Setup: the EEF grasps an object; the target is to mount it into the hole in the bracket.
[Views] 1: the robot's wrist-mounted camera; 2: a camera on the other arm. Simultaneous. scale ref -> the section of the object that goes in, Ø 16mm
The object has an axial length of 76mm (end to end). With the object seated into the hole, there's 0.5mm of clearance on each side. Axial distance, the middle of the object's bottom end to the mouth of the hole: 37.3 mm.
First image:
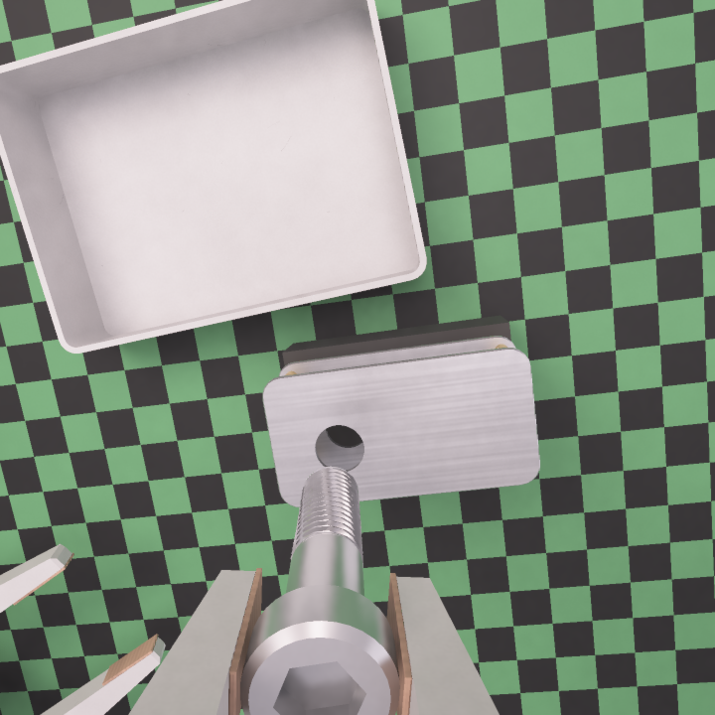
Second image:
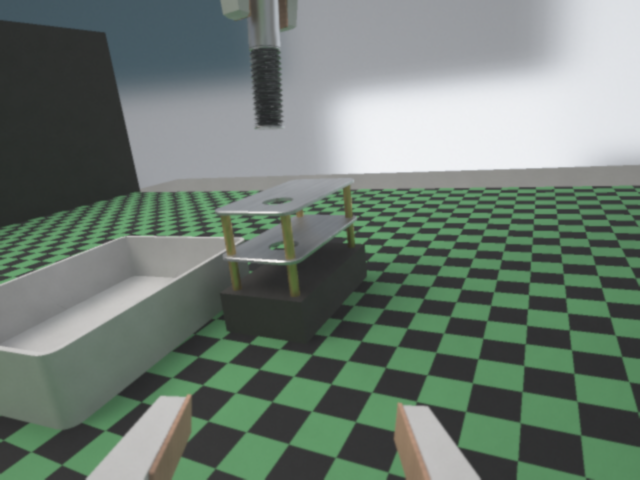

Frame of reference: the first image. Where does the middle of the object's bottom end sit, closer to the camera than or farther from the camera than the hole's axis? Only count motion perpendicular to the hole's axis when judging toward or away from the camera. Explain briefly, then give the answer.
The first image: leading end at (330, 491), hole at (339, 448)
The second image: leading end at (269, 128), hole at (277, 201)
Let g be the gap along the axis, d the offset away from the first image's camera, and s the offset to the right in the first image
s ≈ 1.5 mm
In the first image it looks 12.0 mm out along the axis: 0.36 g + 0.93 d - 0.01 s = 12.0
In the second image it looks 37.0 mm out along the axis: 0.98 g - 0.16 d + 0.1 s = 37.0
Solving: g = 37.4 mm, d = -1.5 mm
Answer: Closer
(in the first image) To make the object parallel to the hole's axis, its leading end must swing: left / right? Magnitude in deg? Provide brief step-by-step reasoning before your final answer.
Leading end at (330, 491)
50 mm back along its center line: (325, 599)
If it were straight, that would be at (296, 598)
The difference has a component of 27.3 px right
At about 5.14 px/mm, that's 27.3 / 5.14 = 5.3 mm
Its back end leans asin(5.3 / 50) = 6° that way, so its leading end points left
Answer: 6 deg right
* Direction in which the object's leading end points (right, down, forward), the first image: [-0.02, -0.19, 0.98]
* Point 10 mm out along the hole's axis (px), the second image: (275, 182)
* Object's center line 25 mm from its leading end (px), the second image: (266, 77)
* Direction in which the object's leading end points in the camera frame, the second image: [0.04, 0.98, 0.20]
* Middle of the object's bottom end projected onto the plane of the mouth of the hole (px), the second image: (278, 200)
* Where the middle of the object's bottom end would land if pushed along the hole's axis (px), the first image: (344, 446)
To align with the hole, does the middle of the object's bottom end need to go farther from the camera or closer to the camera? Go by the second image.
Closer
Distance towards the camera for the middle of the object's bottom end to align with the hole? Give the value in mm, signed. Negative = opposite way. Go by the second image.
2.0
